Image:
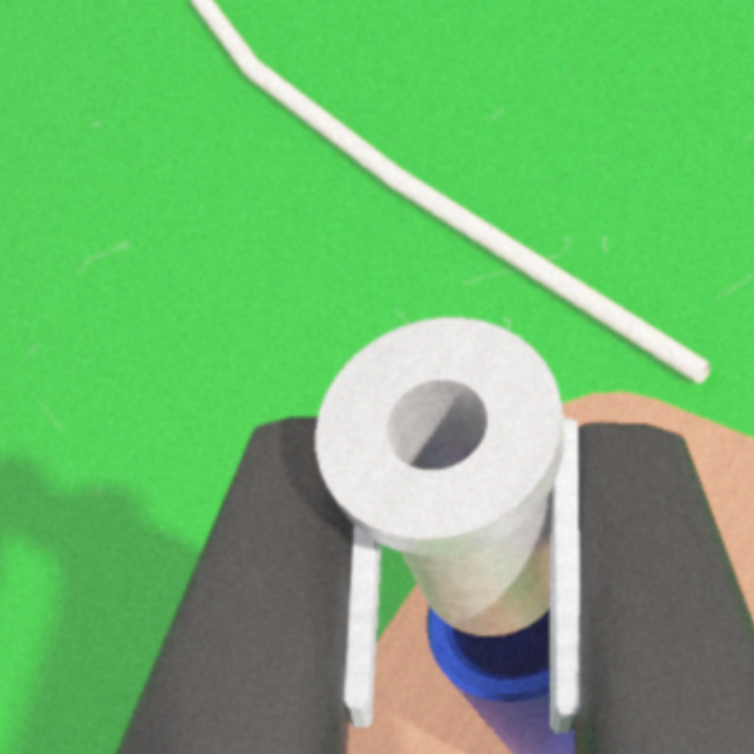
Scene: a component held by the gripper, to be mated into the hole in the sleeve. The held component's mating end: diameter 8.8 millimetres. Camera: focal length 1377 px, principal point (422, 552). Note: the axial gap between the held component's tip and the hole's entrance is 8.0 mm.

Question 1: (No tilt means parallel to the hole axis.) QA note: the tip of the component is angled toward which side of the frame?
Left
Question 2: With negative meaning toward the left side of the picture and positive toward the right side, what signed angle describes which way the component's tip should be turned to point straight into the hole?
+8°
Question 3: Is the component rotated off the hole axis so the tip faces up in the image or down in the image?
up
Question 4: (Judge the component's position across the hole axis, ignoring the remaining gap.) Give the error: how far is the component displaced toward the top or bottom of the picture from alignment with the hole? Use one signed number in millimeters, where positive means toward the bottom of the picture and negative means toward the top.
+1 mm
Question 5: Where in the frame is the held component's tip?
(492, 565)
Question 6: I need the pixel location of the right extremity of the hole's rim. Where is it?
(584, 598)
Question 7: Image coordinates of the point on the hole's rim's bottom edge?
(518, 673)
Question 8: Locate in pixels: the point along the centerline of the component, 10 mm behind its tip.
(463, 490)
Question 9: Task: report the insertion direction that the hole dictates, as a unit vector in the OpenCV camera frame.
[0.33, 0.45, 0.83]
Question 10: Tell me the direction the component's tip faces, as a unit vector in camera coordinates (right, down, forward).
[0.20, 0.40, 0.89]
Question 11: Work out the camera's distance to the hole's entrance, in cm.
8.9 cm
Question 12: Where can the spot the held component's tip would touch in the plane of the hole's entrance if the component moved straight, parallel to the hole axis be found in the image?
(528, 620)
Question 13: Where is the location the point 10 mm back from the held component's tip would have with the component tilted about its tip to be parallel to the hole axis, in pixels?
(437, 482)
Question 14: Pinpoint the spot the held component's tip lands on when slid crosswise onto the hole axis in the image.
(479, 552)
